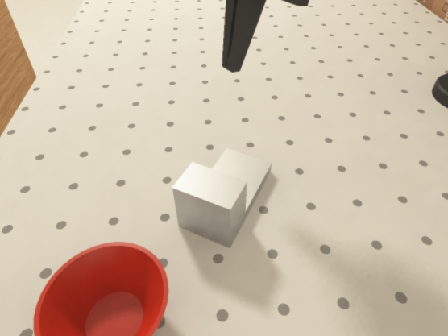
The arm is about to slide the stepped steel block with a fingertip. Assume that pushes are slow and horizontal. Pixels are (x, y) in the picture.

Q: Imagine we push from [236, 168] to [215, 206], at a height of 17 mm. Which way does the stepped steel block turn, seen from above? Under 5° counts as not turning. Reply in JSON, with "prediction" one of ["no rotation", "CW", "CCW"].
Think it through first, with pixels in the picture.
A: In the picture, it goes mostly down.
The center of mass is at [220, 196].
The push's line passes through the center of mass.
Pushing down, through the center of mass, slides it with almost no turn.
Answer: {"prediction": "no rotation"}
